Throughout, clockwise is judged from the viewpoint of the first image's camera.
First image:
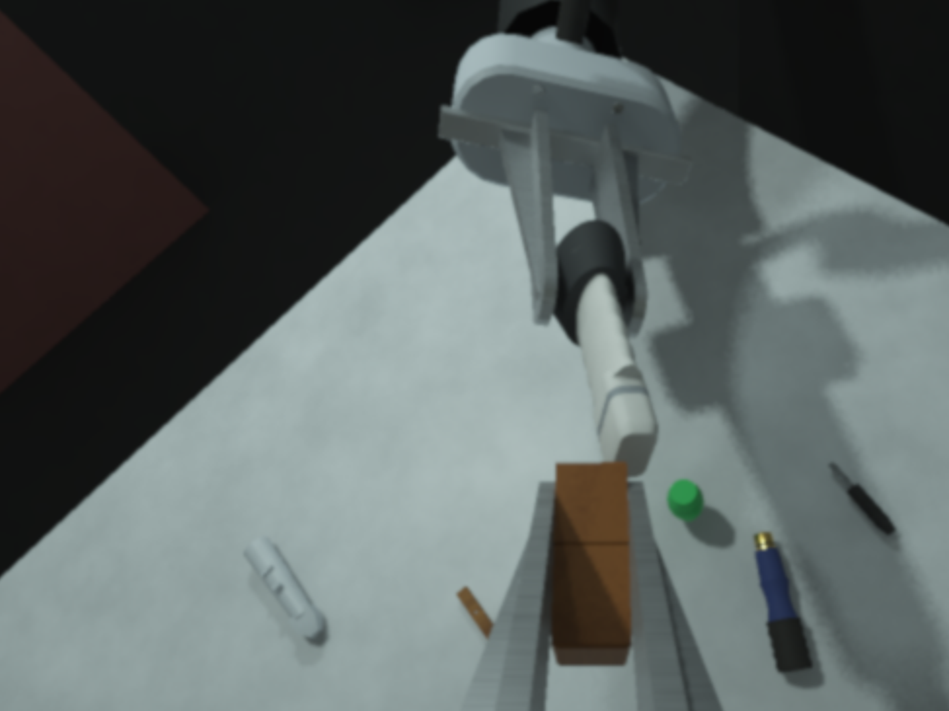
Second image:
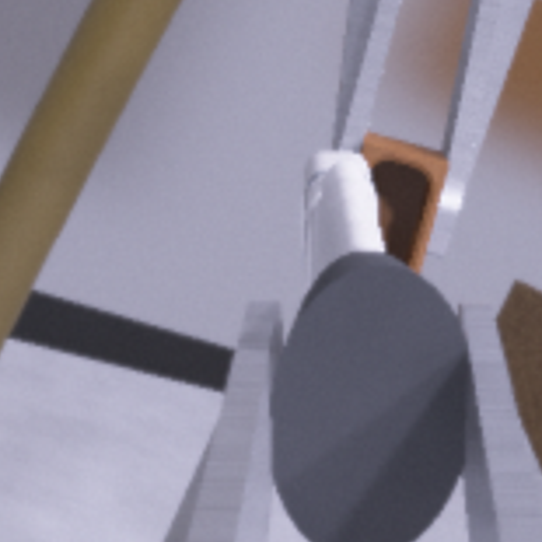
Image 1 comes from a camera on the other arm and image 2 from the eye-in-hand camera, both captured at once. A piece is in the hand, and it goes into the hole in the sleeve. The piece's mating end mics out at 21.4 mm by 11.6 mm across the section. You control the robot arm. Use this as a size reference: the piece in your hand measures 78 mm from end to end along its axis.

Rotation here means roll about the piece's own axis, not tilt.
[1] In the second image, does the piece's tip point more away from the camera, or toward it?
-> away
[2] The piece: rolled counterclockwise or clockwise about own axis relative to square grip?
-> counterclockwise
